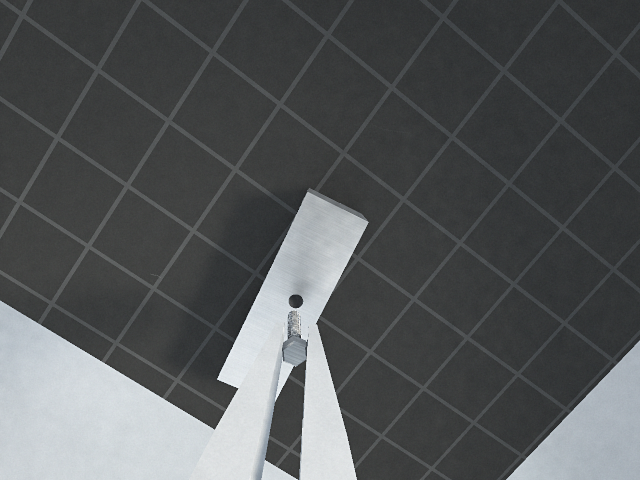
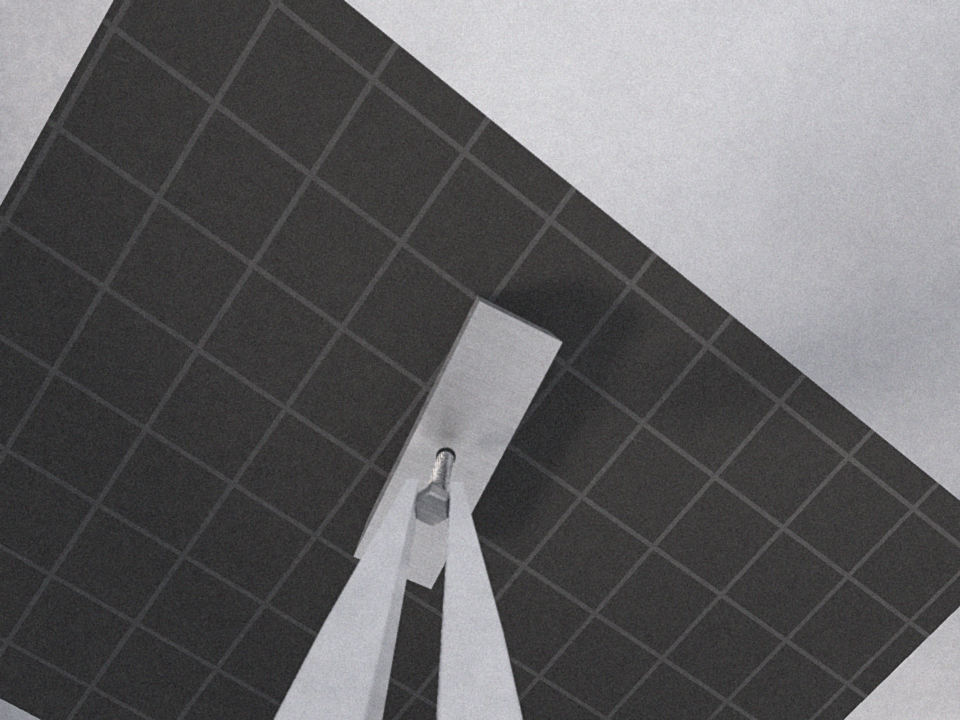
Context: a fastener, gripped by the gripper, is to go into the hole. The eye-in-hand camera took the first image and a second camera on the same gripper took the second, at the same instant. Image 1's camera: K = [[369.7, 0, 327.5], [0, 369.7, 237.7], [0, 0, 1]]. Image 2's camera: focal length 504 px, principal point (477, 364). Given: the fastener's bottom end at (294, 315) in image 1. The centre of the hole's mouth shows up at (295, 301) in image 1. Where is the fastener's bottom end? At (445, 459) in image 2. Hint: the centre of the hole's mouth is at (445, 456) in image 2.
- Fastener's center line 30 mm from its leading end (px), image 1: (294, 353)
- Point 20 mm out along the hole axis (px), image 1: (292, 321)
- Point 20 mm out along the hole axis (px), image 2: (443, 485)
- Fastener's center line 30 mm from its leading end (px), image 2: (431, 508)
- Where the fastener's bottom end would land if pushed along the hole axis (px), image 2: (446, 448)
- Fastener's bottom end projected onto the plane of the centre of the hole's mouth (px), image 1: (295, 307)
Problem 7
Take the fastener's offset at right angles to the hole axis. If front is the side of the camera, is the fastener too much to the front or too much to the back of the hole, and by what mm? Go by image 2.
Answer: Too much to the front, 2.7 mm.
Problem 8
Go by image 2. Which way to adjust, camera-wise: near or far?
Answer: Far.
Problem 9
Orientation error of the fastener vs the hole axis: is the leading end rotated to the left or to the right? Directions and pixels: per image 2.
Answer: Right
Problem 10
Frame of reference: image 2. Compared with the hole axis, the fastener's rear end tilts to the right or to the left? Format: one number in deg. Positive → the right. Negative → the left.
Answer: -4
